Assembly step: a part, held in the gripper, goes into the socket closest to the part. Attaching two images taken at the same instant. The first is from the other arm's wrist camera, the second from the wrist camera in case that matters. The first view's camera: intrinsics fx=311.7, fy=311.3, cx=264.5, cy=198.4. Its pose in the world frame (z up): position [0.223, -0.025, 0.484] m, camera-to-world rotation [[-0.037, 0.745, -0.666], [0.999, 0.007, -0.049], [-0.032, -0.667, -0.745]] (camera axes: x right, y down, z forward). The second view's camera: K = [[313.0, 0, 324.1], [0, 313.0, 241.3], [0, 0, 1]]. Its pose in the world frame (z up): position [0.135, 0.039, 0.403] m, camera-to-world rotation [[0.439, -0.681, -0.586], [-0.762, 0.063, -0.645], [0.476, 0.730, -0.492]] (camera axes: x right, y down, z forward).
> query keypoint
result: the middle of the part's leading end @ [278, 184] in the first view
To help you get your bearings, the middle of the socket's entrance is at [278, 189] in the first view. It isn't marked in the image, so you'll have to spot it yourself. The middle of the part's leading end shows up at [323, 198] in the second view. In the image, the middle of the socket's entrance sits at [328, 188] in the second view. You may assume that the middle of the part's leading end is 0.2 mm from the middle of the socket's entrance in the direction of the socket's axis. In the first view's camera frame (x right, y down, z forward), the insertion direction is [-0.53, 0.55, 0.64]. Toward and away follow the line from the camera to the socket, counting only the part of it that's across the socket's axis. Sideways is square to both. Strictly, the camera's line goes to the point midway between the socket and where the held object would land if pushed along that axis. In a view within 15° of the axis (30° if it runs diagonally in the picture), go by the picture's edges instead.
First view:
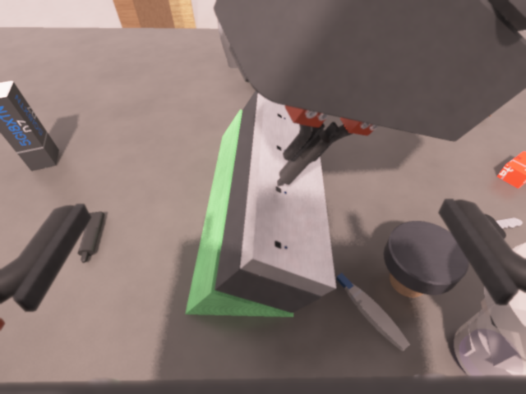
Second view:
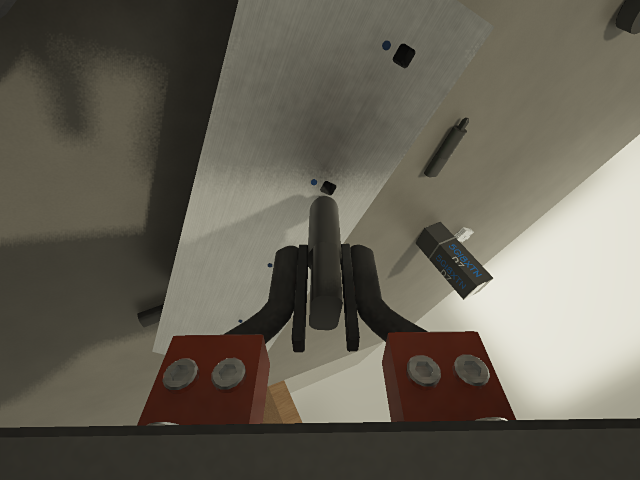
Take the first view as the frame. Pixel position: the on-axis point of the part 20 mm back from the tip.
[296, 164]

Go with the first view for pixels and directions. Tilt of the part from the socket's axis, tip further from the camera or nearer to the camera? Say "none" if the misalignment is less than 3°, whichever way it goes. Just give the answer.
none

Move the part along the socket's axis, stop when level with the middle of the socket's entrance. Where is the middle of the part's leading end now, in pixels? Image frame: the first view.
[278, 185]

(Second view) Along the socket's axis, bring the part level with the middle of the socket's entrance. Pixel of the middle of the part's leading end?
[323, 197]

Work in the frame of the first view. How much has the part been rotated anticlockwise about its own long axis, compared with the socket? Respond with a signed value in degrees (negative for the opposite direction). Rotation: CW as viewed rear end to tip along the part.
20

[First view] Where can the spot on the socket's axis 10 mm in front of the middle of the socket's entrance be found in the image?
[287, 180]

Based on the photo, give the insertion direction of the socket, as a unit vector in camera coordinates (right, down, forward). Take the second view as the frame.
[0.03, -0.64, 0.77]

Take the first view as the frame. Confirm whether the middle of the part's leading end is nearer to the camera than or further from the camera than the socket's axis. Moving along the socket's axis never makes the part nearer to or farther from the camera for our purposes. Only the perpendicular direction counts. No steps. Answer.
further

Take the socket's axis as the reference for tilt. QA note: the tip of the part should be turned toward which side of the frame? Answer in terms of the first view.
Left

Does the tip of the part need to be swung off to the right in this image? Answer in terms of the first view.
No.

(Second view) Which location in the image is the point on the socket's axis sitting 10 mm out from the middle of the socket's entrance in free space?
[327, 205]

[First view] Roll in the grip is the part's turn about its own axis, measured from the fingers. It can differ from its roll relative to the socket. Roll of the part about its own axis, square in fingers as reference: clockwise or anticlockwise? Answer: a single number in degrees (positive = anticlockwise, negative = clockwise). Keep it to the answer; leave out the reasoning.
-7

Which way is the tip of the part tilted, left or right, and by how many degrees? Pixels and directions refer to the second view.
Left, 2 degrees
